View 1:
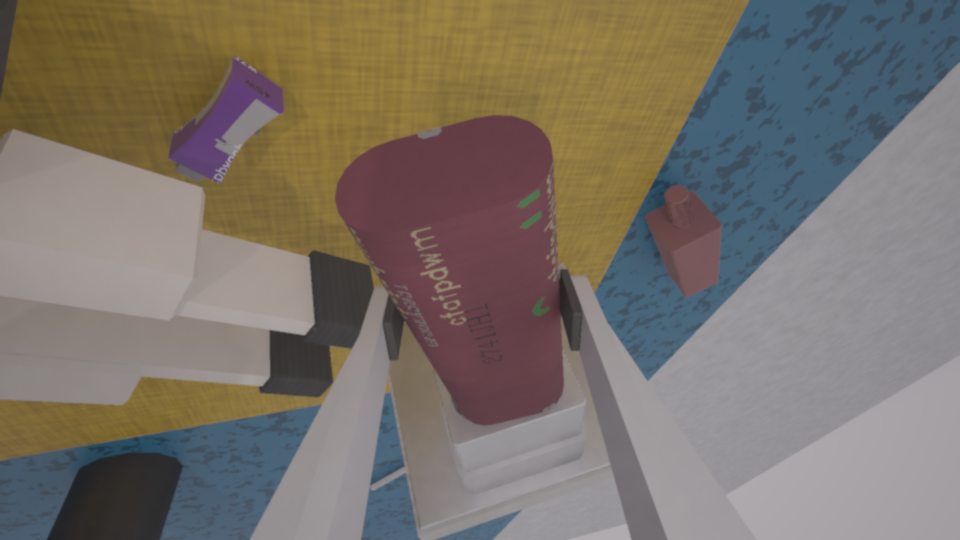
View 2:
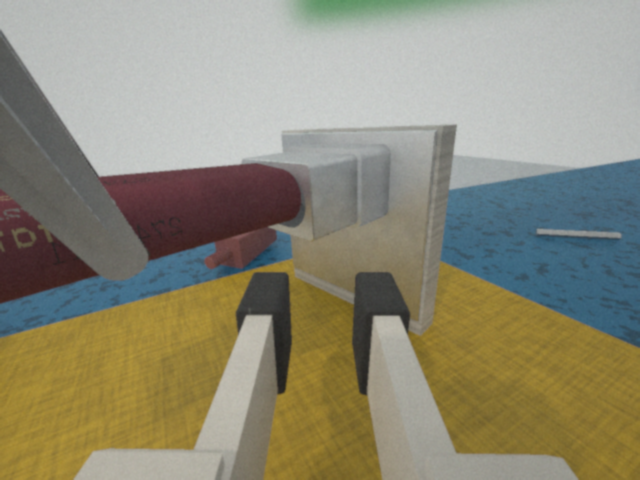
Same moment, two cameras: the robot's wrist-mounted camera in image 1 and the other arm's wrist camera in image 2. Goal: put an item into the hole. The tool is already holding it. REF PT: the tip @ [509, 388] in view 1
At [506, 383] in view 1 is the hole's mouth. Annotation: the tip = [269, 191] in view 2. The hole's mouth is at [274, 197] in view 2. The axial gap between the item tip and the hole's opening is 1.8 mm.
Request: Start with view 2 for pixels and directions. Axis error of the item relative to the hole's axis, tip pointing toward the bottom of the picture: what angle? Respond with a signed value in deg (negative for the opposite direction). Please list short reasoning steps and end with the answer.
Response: Tip at [269, 191]
50 mm back along its center line: [130, 216]
If it were straight, that would be at [128, 225]
The difference has a component of 8.0 px toward the top of the picture
At about 3.7 px/mm, that's 8.0 / 3.7 = 2.2 mm
Its back end leans asin(2.2 / 50) = 3° that way, so its tip points toward the bottom of the picture
=> 3
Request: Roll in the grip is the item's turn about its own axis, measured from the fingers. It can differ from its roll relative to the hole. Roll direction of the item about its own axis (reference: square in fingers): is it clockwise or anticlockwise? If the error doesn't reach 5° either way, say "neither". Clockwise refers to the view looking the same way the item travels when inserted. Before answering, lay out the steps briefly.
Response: Across its tip, its midline runs from [269, 215] to [269, 166]
Square in the fingers, that would run from [267, 214] to [272, 166]
So it's rolled about 9° anticlockwise
=> Anticlockwise
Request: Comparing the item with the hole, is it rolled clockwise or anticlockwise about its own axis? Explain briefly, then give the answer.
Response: Across its tip, its midline runs from [269, 215] to [269, 166]
Matched to the hole, that would run from [271, 216] to [268, 165]
So it's rolled about 6° clockwise
=> Clockwise
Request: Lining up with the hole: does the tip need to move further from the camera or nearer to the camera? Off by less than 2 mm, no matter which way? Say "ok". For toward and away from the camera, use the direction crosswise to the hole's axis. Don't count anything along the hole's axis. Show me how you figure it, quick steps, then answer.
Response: View 2: tip at [269, 191], hole at [274, 197]
View 1: tip at [509, 388], hole at [506, 383]
Let g be the gap along the axis, d the offset away from view 2's camera, and s the offset downward in view 2
s ≈ -2.6 mm
In view 2 it looks 1.2 mm out along the axis: 0.82 g + 0.57 d + 0.01 s = 1.2
In view 1 it looks 0.7 mm across the axis (right is positive): 0.89 d - 0.45 s = 0.7
Solving: g = 1.9 mm, d = -0.5 mm
=> ok
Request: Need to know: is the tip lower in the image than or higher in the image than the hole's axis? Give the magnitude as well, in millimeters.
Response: Higher, 2.6 mm
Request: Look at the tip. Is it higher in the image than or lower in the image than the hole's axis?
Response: Higher
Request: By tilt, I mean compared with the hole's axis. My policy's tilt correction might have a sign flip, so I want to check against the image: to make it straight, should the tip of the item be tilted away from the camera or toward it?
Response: The tip should be tilted toward the camera.
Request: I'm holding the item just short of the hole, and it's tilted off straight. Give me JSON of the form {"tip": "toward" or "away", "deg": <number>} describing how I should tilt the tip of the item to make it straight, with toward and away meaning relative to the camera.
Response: {"tip": "toward", "deg": 5}
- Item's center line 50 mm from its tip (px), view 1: [485, 311]
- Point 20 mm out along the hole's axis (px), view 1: [502, 352]
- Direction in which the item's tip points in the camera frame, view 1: [0.17, 0.55, 0.82]
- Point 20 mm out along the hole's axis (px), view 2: [229, 209]
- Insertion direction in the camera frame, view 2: [0.71, -0.32, 0.63]
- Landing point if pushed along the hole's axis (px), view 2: [273, 190]
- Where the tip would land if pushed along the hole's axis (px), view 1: [509, 390]
